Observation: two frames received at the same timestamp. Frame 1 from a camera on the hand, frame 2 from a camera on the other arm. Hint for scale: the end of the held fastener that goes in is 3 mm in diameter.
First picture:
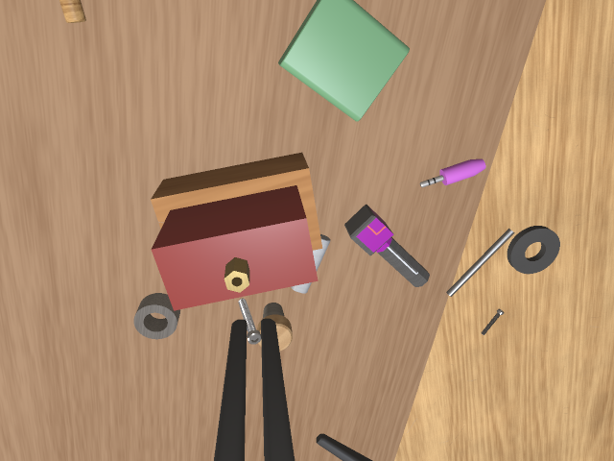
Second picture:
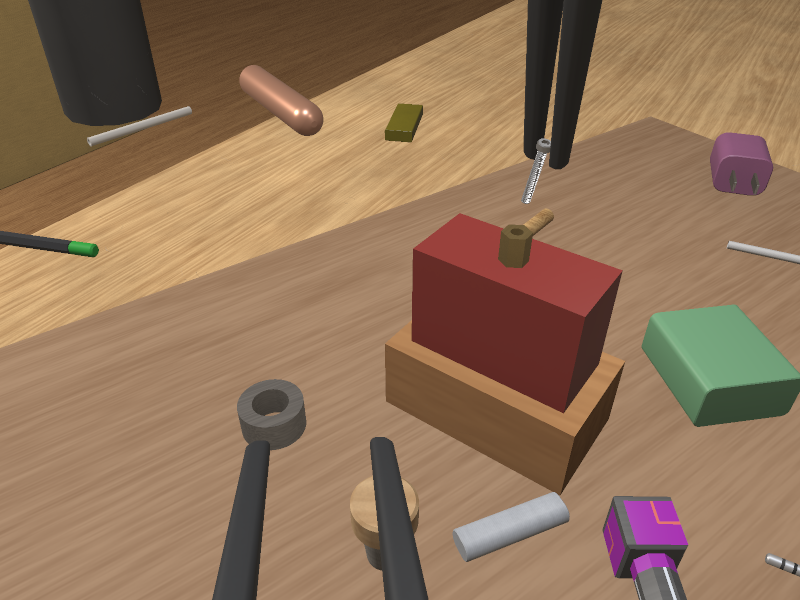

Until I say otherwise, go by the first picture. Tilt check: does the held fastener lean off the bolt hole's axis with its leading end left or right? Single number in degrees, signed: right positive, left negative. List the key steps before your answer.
Leading end at [242, 301]
20 mm back along its center line: [253, 335]
If it were straight, that would be at [240, 335]
The difference has a component of 13.0 px right
At about 3.02 px/mm, that's 13.0 / 3.02 = 4.3 mm
Its back end leans asin(4.3 / 20) = 12° that way, so its leading end points left
So: -12
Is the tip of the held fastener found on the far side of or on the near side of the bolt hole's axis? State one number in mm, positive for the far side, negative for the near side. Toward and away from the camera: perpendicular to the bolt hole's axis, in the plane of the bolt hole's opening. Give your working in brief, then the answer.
The first picture: leading end at [242, 301], bolt hole at [236, 281]
The second picture: leading end at [525, 201], bolt hole at [517, 231]
Let g be the gap along the axis, d the offset away from the first picture's camera, and s the offset to the right in the first picture
s ≈ 2.4 mm
In the first picture it looks 7.2 mm out along the axis: 0.52 g + 0.85 d - 0.01 s = 7.2
In the second picture it looks 9.8 mm out along the axis: 0.86 g - 0.39 d - 0.33 s = 9.8
Solving: g = 12.7 mm, d = 0.8 mm
So: 0.8
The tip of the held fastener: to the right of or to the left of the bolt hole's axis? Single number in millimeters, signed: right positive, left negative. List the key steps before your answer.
Leading end at [242, 301], bolt hole at [236, 281]
Gap along the axis ≈ 12.7 mm
Pushed straight in, it lands at [242, 283]
Its miss has a component of 6.0 px right
Scale that way ≈ 2.51 px/mm
Offset = 6.0 / 2.51 = 2.4 mm
So: 2.4
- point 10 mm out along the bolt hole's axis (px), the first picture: [236, 295]
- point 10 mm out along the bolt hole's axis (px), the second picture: [520, 205]
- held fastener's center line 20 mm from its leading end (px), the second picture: [543, 148]
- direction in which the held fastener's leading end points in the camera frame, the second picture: [-0.13, 0.67, 0.73]
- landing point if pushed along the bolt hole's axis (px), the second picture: [520, 235]
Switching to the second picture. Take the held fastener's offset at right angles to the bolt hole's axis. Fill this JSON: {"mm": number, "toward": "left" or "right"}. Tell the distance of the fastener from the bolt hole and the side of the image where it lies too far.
{"mm": 1.4, "toward": "right"}
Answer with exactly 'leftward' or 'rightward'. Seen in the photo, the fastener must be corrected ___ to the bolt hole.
leftward
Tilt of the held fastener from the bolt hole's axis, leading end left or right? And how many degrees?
left, 9°
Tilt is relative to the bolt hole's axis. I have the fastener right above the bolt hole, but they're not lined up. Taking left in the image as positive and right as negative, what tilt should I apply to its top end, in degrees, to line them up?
9°
